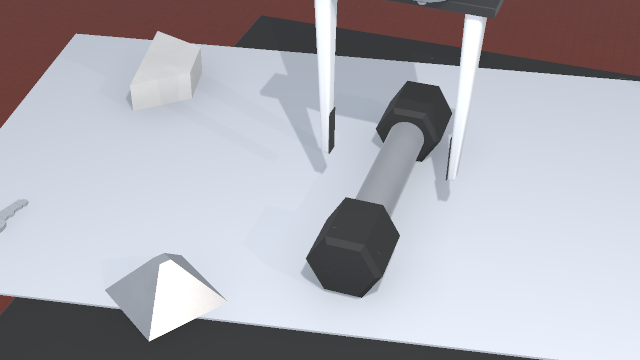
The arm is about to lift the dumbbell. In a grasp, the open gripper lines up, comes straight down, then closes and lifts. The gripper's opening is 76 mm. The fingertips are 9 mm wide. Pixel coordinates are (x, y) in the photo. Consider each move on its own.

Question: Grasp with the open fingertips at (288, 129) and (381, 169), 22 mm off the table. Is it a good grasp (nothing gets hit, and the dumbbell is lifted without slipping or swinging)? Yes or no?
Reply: No

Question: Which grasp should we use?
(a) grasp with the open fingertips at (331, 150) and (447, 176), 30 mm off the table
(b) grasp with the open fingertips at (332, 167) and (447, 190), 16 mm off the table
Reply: (b)

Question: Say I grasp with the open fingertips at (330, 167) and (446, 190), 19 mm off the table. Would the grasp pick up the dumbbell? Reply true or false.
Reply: true

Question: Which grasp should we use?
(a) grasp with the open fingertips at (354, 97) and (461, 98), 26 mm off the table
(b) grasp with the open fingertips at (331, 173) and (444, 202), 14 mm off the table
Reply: (b)

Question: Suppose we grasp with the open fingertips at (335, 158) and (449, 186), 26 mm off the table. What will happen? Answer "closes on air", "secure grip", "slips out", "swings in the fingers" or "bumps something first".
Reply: slips out

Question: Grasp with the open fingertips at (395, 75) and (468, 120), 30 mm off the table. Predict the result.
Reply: It slips out as the fingers close.

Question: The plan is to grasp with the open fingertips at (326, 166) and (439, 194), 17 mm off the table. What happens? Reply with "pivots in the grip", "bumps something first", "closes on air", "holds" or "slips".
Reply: holds

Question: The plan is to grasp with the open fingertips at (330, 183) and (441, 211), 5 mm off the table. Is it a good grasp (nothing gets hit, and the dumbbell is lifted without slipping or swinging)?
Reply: Yes
